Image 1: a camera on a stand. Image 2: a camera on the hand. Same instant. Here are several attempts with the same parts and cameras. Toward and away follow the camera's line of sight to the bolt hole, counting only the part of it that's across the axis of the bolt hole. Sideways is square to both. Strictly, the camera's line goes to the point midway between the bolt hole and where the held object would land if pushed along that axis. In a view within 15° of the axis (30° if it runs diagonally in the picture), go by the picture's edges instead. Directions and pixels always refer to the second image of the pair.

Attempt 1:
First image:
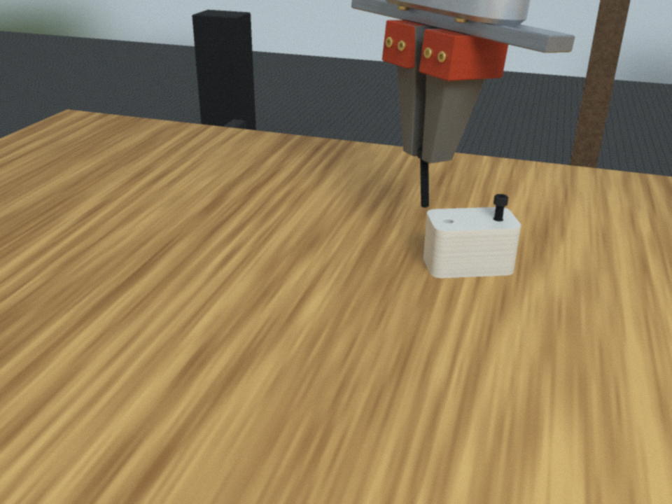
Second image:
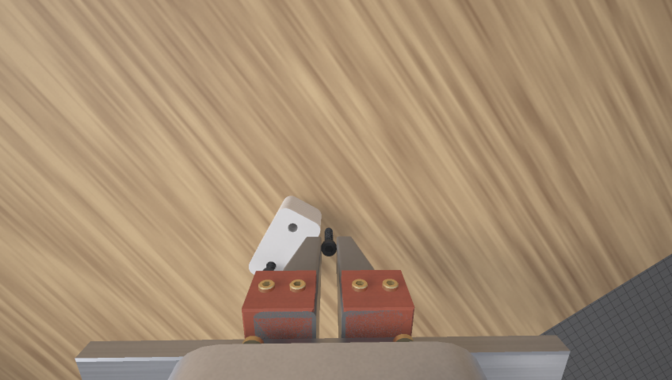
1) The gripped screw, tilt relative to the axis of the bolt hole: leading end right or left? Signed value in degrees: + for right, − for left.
0.8
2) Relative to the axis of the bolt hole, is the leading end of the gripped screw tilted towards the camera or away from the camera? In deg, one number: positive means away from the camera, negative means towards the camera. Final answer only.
6.3
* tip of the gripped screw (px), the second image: (328, 231)
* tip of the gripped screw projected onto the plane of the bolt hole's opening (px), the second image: (328, 231)

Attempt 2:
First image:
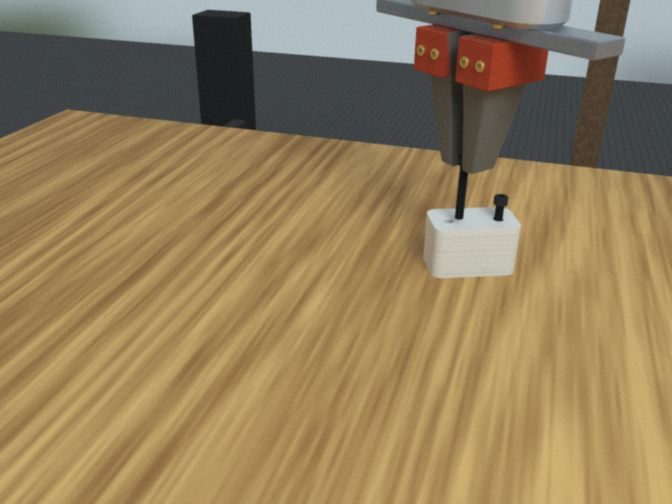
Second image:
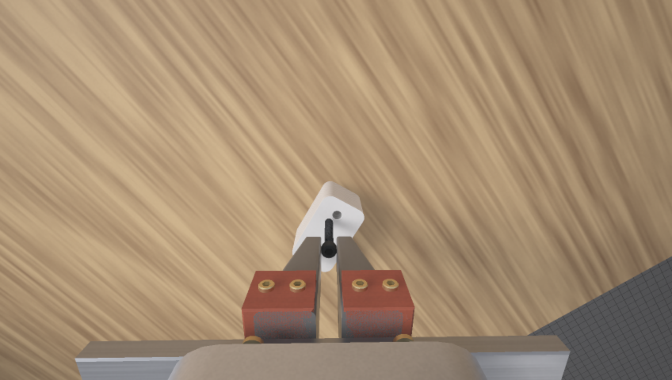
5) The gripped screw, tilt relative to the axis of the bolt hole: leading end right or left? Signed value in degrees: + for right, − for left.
0.0
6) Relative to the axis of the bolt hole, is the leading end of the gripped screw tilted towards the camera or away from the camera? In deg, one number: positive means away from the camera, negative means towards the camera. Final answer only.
0.0
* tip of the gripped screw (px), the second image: (328, 221)
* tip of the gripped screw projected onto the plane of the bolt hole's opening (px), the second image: (328, 219)

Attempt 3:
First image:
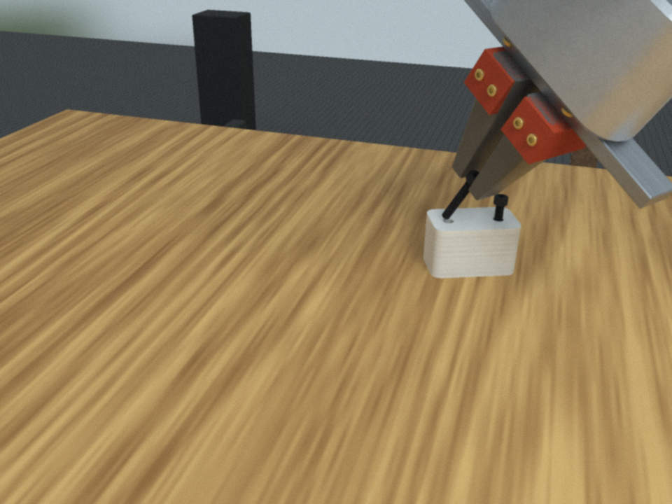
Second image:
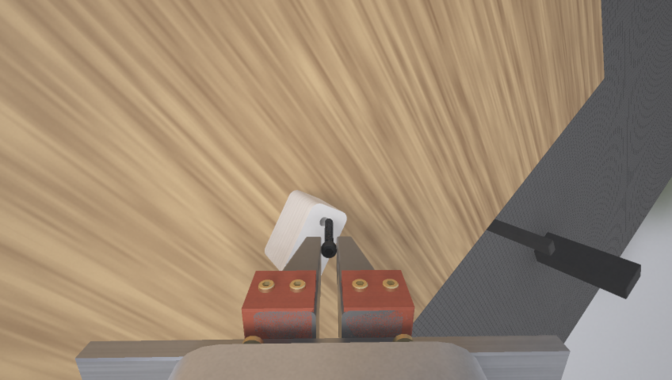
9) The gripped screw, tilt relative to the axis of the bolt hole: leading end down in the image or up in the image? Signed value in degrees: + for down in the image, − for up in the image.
-20.5
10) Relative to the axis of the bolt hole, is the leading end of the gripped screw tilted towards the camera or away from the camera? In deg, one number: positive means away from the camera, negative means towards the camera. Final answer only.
24.3
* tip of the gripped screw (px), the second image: (328, 221)
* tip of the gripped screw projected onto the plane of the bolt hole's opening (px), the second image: (327, 220)
